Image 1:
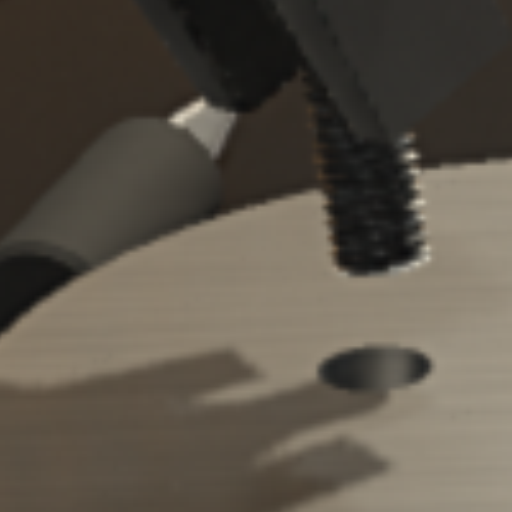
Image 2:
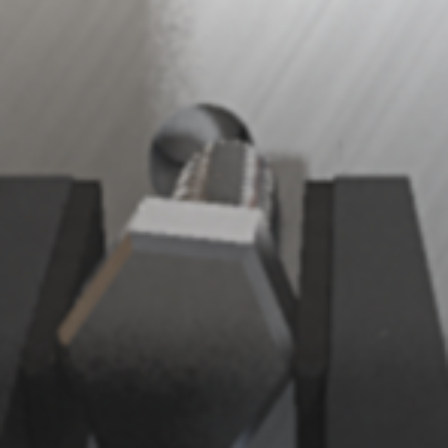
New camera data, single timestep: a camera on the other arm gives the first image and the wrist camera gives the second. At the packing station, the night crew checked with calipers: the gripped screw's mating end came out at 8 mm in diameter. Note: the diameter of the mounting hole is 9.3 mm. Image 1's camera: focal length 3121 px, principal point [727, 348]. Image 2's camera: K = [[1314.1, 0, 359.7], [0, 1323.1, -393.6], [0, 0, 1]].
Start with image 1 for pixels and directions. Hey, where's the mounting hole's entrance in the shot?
[374, 368]
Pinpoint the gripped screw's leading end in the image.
[382, 263]
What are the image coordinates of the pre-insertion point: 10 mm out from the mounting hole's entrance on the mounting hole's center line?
[367, 252]
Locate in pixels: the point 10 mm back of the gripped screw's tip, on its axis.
[363, 140]
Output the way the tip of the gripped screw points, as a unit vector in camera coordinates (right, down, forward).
[0.12, 0.95, 0.29]
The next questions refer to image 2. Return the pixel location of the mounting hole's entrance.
[202, 160]
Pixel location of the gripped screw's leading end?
[228, 189]
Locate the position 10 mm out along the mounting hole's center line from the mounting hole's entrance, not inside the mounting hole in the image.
[206, 194]
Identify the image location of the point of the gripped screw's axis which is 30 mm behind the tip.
[176, 355]
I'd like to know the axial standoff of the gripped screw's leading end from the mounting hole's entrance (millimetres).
9.5 mm
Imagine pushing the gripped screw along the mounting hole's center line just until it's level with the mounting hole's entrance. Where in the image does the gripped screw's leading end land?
[223, 157]
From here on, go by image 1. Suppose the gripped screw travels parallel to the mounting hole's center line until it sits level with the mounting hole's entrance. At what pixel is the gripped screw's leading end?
[388, 374]
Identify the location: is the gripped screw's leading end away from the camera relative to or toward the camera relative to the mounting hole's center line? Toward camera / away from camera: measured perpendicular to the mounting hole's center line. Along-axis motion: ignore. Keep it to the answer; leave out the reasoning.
Toward
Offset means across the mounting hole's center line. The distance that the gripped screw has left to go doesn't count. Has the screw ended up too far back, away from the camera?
No
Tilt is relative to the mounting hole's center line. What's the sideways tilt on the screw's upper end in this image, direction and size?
Left, 5°
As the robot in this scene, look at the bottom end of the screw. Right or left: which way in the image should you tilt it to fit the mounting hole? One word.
left
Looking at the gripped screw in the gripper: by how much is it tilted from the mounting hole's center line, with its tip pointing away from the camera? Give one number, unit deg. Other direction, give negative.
-7
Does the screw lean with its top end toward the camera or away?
away
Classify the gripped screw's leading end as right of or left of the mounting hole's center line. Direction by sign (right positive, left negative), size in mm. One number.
1.1
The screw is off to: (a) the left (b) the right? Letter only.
b
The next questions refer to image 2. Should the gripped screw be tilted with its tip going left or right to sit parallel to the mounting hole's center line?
Left
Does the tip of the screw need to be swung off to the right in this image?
No.
